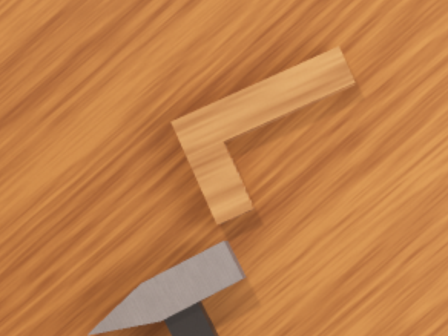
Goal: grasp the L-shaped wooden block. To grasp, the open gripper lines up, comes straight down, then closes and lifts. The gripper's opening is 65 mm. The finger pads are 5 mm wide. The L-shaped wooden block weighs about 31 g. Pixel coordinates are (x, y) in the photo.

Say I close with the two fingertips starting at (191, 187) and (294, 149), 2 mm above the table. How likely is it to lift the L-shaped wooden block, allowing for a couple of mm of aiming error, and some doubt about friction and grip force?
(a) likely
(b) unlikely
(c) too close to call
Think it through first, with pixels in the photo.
Way in: clear.
The fingers overlap it by 12 mm from their tips.
Width at the pads: 23 mm
Once gripped, the pads press on it about 10° from head-on.
Weight: about 31 g
Center of mass: (251, 126), 36 mm horizontally from the middle of where it's gripped
The pads can hold that.
Answer: a
